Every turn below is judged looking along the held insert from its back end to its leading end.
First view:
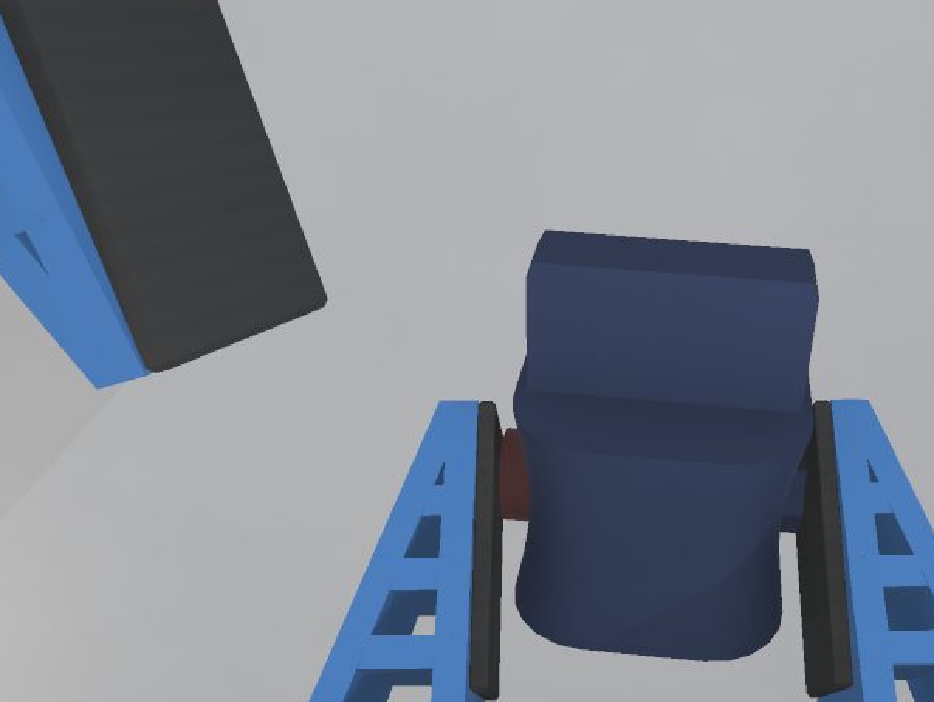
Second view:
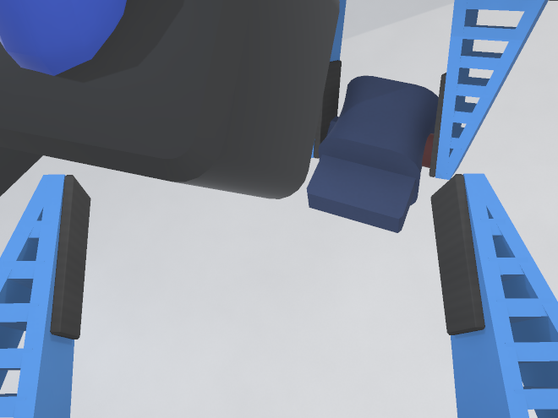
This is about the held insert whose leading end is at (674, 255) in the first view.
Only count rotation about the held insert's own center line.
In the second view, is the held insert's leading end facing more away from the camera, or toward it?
Toward
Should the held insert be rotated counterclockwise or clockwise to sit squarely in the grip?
Clockwise
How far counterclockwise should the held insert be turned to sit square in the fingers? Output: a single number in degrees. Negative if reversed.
-7
